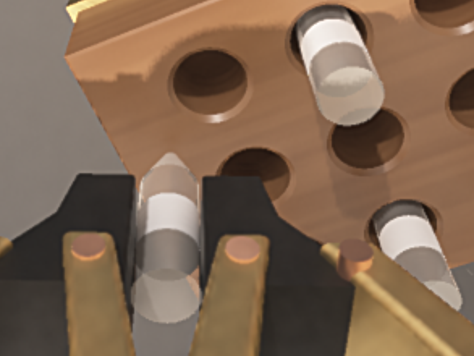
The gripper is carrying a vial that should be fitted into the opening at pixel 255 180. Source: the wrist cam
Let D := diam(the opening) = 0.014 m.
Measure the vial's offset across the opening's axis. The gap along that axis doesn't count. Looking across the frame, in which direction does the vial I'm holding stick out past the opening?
To the left.
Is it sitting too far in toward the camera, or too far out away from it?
Too far in toward the camera
